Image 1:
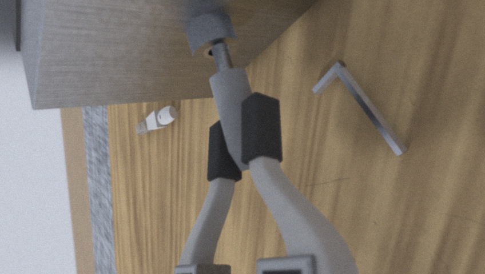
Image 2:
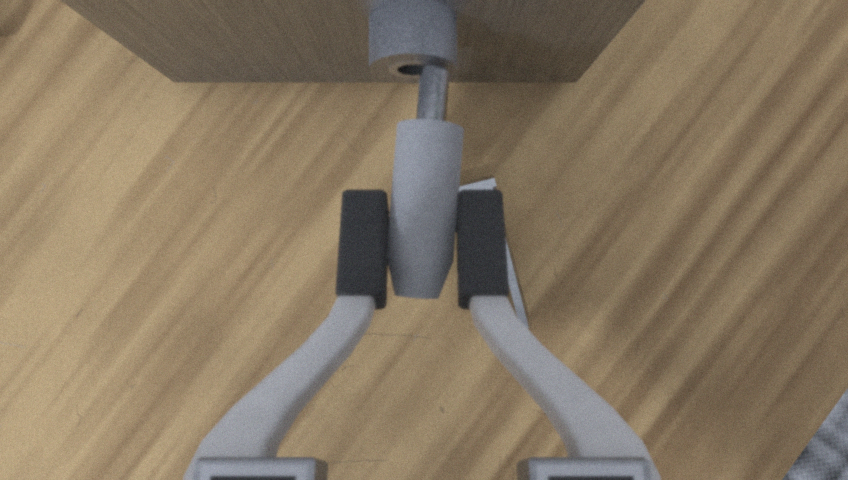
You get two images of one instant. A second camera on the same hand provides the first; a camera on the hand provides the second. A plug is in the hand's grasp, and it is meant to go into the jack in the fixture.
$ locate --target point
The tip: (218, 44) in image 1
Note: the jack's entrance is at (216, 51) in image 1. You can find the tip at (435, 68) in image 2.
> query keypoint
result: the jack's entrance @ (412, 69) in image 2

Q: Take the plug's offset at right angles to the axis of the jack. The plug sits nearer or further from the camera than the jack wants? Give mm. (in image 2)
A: Nearer, 1.6 mm.
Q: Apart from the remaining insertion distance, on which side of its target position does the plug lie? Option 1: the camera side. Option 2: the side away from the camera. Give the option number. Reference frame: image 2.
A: 1
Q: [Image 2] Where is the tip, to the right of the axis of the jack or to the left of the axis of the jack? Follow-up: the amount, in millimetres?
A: Right, 4.1 mm
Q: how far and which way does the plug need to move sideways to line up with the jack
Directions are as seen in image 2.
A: 4.1 mm left
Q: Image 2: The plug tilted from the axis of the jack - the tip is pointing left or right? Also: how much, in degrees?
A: Right, 4.7 degrees
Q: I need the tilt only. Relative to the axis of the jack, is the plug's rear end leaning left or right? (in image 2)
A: Left
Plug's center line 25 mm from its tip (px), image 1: (239, 116)
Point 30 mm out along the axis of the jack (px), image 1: (243, 132)
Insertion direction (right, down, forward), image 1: [-0.31, -0.93, 0.19]
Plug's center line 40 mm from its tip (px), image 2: (417, 286)
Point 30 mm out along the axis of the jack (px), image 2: (412, 230)
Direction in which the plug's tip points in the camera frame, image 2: [0.08, -1.00, 0.04]
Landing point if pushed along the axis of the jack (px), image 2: (435, 66)
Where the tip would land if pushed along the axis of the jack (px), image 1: (218, 44)
